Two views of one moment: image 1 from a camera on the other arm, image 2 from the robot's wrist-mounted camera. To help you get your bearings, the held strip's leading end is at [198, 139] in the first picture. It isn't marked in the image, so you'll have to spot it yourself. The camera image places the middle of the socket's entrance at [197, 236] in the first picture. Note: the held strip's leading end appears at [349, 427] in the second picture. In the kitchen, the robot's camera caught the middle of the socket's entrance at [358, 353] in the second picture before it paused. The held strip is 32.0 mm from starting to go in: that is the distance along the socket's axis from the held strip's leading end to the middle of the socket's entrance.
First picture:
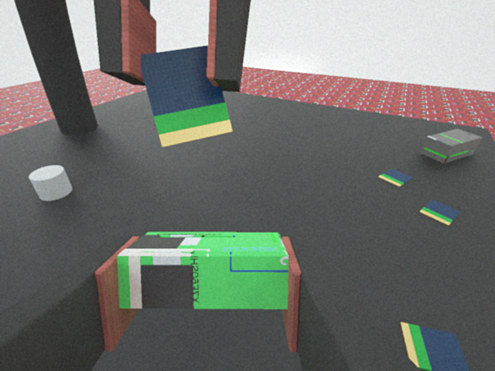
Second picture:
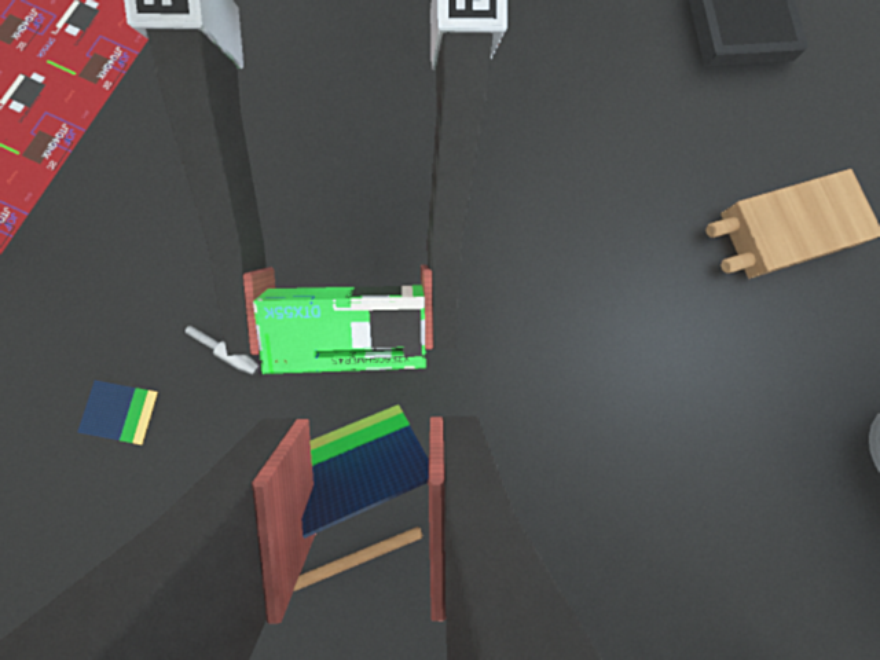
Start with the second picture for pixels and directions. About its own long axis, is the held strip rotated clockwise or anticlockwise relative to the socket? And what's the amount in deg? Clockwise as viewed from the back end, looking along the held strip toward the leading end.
anticlockwise, 15 deg
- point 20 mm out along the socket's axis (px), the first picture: [196, 175]
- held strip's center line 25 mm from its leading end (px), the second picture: [368, 490]

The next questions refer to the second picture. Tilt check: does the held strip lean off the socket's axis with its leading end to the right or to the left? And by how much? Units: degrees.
left, 13 deg

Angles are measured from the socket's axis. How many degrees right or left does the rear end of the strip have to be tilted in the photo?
13° left.
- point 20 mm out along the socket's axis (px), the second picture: [351, 381]

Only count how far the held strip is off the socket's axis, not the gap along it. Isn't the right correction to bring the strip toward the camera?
Yes
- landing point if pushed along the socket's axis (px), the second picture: [360, 371]
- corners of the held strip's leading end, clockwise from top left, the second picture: [295, 446], [398, 404], [399, 408], [297, 450]

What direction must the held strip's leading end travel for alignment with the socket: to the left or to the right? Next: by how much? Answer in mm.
left, 1.7 mm

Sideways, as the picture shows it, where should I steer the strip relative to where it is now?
Further left

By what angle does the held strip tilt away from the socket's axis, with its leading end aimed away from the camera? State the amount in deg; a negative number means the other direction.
5

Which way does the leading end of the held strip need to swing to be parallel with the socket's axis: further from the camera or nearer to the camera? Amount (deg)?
nearer, 5 deg

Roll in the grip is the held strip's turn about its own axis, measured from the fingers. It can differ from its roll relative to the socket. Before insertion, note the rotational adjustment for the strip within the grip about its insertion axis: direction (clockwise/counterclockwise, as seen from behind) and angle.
Clockwise, 15°

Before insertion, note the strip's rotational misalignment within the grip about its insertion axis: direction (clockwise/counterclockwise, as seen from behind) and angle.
Counterclockwise, 15°
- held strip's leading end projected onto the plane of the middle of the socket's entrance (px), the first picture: [199, 231]
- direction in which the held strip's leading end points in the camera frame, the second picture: [-0.31, -0.27, 0.91]
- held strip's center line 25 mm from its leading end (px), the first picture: [178, 63]
